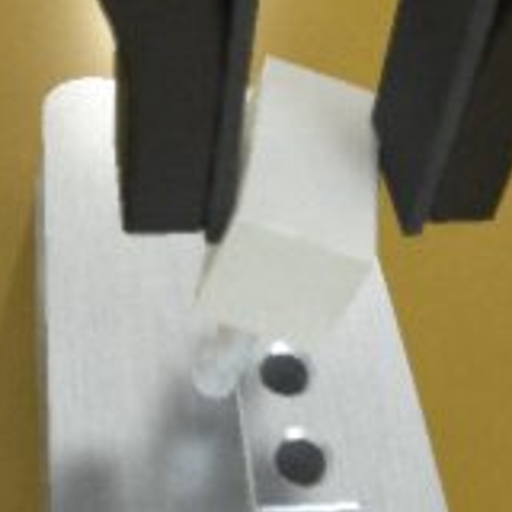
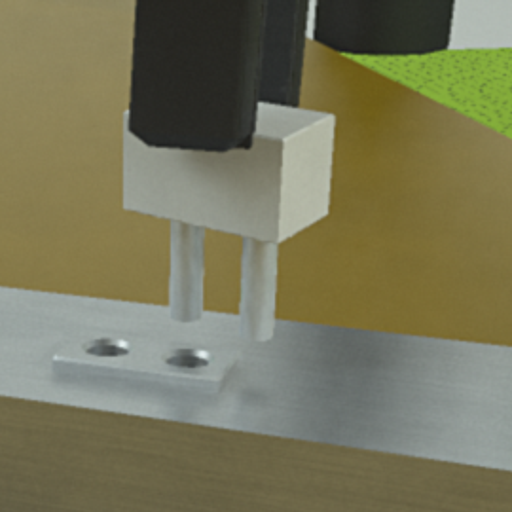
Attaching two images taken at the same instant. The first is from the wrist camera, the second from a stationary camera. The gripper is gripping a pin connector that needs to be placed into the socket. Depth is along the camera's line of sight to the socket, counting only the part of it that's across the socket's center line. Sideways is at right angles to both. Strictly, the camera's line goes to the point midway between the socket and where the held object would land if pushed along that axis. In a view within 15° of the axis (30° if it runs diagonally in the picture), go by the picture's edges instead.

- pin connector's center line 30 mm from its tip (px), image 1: x=314, y=155
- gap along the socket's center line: 2.6 mm

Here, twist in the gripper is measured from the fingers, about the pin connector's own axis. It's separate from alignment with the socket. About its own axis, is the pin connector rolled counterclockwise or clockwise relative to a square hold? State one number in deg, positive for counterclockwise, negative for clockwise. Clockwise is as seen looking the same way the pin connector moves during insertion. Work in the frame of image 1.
-17
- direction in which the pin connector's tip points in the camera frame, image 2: [0.05, 0.85, 0.52]
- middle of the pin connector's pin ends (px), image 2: x=220, y=325

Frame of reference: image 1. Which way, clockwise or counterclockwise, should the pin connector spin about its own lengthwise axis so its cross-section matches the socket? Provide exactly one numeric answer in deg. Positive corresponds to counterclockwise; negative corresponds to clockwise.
17

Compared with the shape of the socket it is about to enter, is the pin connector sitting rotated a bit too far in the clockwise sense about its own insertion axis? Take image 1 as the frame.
Yes
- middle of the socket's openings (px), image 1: x=293, y=413
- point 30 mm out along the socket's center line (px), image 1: x=376, y=240
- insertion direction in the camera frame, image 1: [-0.08, 0.70, 0.71]

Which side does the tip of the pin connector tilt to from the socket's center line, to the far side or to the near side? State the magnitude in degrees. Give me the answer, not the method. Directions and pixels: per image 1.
near side, 3 degrees

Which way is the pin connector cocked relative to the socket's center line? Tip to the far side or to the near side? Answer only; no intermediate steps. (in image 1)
near side

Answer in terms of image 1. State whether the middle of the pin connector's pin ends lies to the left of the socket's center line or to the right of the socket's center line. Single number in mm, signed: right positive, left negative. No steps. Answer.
-11.1

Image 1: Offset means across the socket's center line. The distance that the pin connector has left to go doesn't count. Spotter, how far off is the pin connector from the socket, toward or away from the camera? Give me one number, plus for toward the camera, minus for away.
-3.8 mm

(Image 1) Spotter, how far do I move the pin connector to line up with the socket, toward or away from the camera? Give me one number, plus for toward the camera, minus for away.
+3.8 mm
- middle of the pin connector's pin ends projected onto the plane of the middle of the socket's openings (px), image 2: x=219, y=342
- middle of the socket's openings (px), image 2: x=147, y=352

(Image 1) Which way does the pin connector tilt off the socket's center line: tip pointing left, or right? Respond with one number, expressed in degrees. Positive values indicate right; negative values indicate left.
-5
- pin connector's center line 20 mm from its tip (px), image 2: x=224, y=191
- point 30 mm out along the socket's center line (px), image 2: x=154, y=141
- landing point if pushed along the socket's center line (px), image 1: x=217, y=353
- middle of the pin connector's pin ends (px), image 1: x=221, y=340
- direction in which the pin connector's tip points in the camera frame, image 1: [-0.18, 0.69, 0.70]

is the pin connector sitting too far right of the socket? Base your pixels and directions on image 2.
yes

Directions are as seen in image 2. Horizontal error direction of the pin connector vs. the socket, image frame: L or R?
R
